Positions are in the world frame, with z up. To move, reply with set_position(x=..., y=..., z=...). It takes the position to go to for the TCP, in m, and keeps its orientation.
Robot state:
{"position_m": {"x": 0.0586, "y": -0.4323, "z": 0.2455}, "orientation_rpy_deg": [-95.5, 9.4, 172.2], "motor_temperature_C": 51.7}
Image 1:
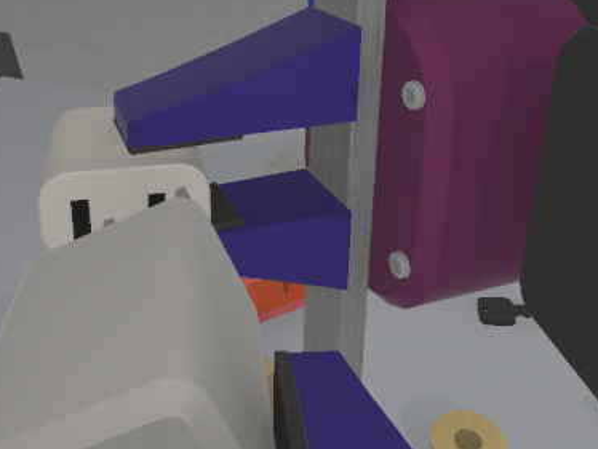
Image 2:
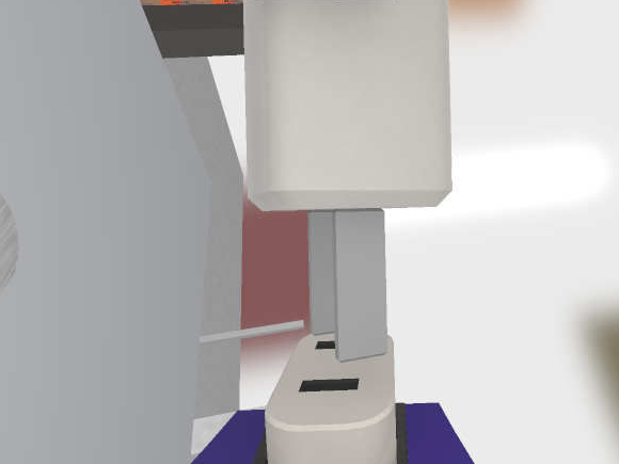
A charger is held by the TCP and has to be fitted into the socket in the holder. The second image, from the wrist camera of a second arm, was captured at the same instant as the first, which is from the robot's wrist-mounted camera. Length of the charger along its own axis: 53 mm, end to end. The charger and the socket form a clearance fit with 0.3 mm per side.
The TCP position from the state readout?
{"x": 0.0586, "y": -0.4323, "z": 0.2455}
